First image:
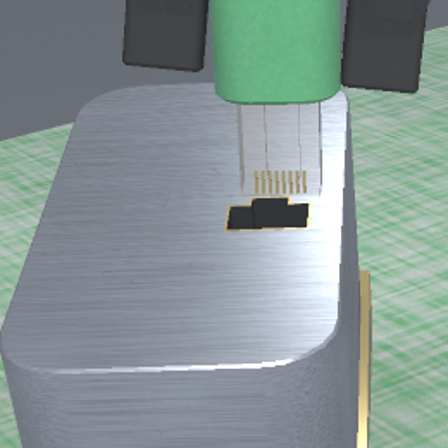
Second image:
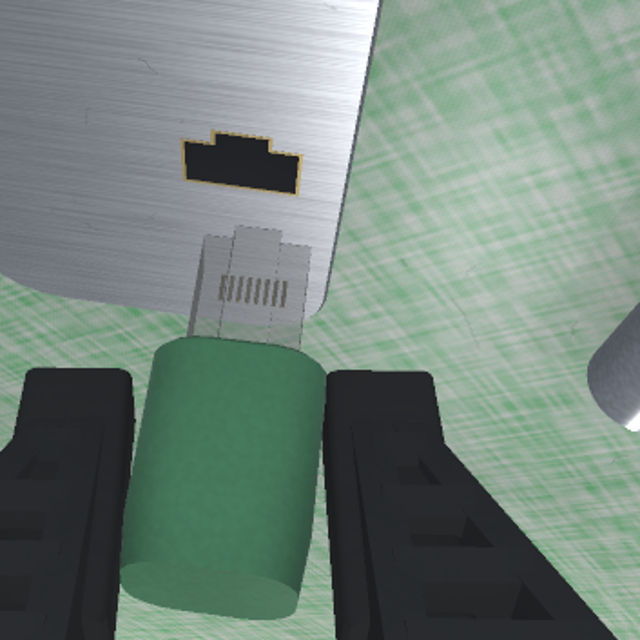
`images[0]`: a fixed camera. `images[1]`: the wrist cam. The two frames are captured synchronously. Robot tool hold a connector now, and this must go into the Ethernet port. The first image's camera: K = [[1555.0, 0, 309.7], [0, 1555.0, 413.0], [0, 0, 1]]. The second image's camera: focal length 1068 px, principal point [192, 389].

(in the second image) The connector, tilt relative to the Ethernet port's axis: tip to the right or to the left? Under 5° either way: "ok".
ok
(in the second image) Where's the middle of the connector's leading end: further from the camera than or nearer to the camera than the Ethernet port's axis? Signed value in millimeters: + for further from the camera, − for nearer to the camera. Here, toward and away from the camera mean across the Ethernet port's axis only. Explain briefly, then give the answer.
The second image: tip at [256, 257], Ethernet port at [240, 167]
The first image: tip at [282, 188], Ethernet port at [268, 216]
Let g be the gap along the axis, d the offset away from the second image's camera, and s the offset to the right in the second image
s ≈ 3.4 mm
In the second image it looks 9.1 mm out along the axis: 0.84 g + 0.55 d - 0.01 s = 9.1
In the first image it looks 4.0 mm out along the axis: 0.87 g - 0.48 d - 0.09 s = 4.0
Solving: g = 7.7 mm, d = 4.9 mm
Final answer: 4.9
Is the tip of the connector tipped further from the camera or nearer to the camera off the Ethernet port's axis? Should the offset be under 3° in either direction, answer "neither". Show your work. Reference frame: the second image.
If it were straight, the connector would be seen about 61° from end-on
It's seen about 54° from end-on
Its rear end leans 61 - 54 = 7° nearer to the camera, so its tip points further from the camera
Final answer: Further
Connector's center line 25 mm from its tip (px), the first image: [275, 19]
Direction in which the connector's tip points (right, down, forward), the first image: [0.03, 0.87, 0.50]
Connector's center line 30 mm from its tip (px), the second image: [220, 507]
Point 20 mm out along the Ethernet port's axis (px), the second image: [209, 333]
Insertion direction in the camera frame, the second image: [0.18, -0.92, 0.36]
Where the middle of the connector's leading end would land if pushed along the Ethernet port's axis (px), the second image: [267, 197]
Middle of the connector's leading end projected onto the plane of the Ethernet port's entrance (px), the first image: [286, 233]
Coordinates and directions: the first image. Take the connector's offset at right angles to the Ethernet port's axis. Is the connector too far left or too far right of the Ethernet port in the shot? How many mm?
Right, 2.5 mm
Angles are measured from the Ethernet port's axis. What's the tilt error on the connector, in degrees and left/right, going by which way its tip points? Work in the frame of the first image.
3° left
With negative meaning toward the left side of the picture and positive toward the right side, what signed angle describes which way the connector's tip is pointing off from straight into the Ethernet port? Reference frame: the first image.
-3°
